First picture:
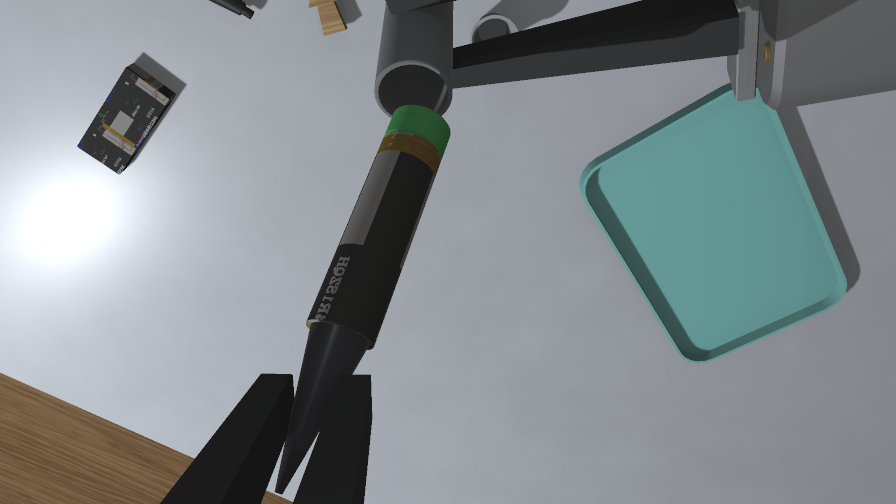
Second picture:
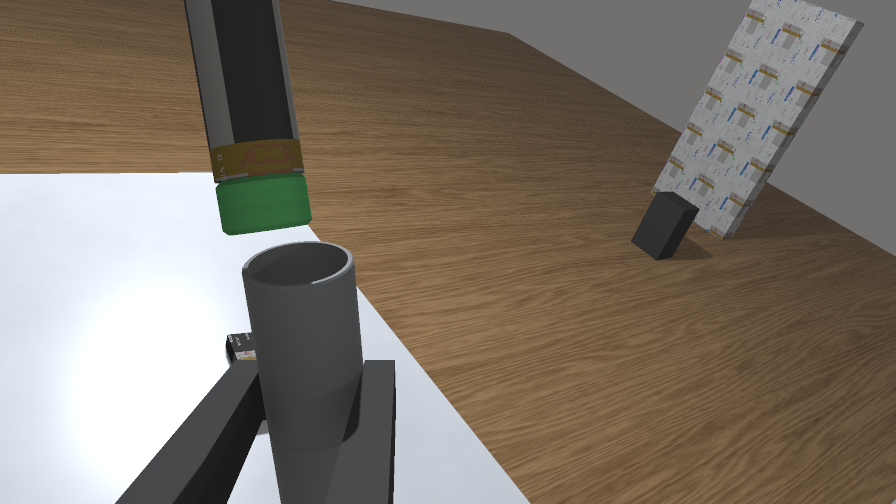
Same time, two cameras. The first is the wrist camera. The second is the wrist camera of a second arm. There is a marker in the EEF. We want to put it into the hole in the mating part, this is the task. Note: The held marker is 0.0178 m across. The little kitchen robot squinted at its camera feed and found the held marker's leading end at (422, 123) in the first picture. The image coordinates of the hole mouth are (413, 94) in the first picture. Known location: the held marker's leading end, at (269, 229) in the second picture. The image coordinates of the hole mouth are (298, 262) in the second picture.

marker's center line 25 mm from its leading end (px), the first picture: (395, 192)
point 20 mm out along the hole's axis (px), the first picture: (410, 139)
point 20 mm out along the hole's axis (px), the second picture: (286, 171)
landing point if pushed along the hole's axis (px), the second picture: (274, 265)
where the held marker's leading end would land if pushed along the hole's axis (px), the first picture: (423, 105)
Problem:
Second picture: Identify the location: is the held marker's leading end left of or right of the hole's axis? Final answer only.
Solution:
left
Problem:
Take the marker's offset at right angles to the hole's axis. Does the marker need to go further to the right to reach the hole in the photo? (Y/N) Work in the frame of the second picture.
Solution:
Y
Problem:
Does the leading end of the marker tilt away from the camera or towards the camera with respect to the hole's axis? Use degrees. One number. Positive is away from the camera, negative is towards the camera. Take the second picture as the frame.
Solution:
-20.1
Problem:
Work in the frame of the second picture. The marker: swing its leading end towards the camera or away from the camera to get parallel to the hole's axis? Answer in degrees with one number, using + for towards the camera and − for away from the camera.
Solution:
-20.1
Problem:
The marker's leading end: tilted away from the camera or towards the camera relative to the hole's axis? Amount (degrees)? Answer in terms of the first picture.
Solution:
14.0 degrees towards
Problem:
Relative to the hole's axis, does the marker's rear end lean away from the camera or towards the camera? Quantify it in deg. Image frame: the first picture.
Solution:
14.0 degrees away
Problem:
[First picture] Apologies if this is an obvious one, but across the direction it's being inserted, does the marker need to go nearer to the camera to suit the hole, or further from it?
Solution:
nearer
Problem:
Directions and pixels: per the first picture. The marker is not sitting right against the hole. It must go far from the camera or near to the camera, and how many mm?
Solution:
Near to the camera, by 3.8 mm.
